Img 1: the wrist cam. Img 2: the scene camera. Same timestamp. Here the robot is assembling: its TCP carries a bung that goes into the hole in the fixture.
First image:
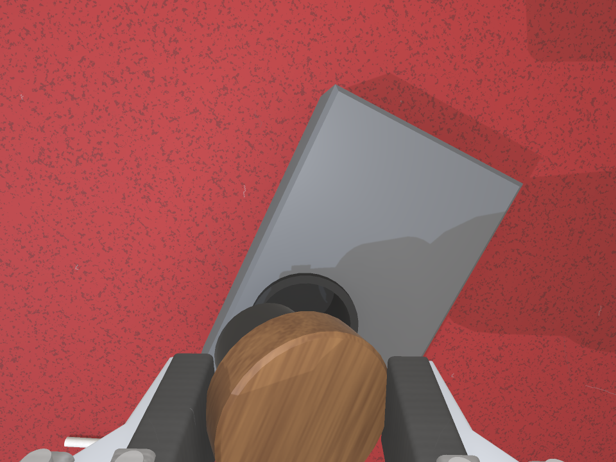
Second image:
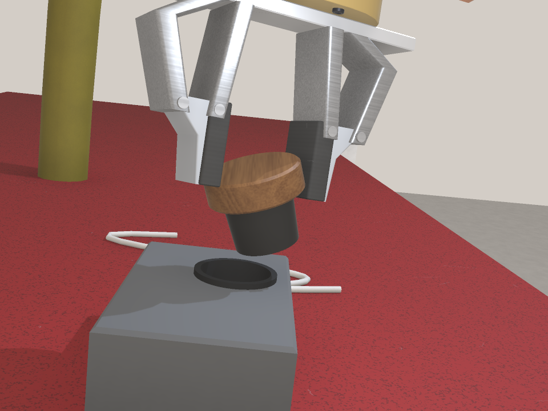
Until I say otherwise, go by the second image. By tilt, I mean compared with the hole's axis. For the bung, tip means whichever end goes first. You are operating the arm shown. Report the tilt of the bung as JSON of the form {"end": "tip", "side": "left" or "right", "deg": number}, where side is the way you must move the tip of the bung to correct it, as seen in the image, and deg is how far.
{"end": "tip", "side": "left", "deg": 18}

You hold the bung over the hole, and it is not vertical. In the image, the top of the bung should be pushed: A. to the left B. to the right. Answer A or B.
B

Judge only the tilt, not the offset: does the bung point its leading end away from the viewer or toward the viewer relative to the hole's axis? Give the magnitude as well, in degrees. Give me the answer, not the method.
9 deg away

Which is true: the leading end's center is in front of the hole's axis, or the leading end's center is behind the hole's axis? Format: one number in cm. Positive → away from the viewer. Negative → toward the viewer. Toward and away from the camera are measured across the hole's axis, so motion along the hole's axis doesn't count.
+0.54

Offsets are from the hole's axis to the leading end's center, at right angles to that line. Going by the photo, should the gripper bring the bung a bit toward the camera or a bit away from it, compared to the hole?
A bit toward the camera, 5.4 mm.

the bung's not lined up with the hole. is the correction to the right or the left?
to the left

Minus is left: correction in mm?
-12.2 mm
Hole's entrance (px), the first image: (304, 327)
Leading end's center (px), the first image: (262, 348)
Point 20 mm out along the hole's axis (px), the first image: (309, 361)
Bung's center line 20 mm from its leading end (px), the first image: (287, 386)
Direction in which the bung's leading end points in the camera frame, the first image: [-0.41, -0.21, 0.89]
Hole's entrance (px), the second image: (235, 270)
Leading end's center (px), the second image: (267, 241)
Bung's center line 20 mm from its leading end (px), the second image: (257, 199)
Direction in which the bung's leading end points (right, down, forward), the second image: [0.19, 0.92, 0.34]
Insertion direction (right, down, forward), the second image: [-0.11, 0.97, 0.20]
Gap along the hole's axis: 1.28 cm
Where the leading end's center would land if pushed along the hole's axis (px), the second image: (264, 269)
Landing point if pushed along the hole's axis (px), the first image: (263, 327)

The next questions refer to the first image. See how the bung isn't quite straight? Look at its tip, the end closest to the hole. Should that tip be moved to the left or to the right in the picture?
Right

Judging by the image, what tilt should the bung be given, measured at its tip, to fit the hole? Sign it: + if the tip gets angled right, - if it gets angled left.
20°

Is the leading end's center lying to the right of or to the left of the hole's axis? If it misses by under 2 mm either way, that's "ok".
Left

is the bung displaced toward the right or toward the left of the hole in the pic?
toward the left
